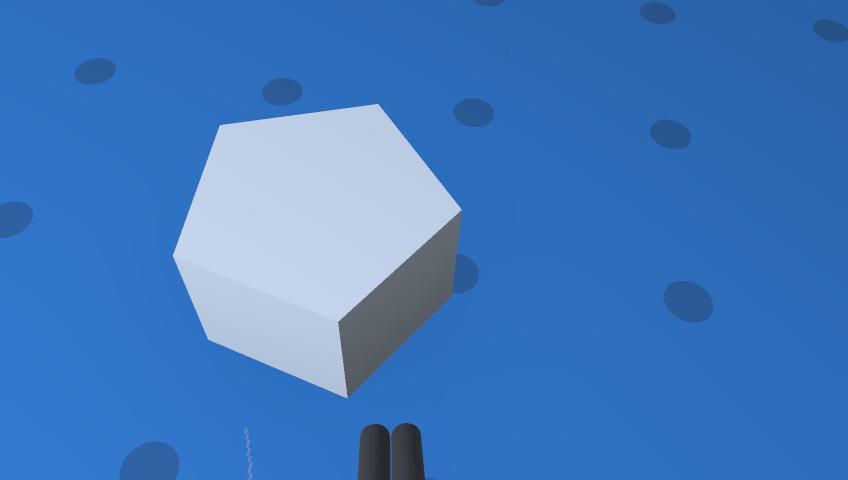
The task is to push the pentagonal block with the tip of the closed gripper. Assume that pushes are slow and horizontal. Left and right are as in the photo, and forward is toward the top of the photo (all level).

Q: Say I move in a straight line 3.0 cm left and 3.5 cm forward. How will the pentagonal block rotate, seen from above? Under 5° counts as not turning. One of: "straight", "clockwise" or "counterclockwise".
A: clockwise

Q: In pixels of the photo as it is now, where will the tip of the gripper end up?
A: (263, 314)

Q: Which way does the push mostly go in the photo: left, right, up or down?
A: up

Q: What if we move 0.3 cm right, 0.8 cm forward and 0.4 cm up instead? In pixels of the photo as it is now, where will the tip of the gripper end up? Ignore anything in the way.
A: (405, 422)

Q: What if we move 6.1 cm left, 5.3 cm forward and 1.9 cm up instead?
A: (120, 195)
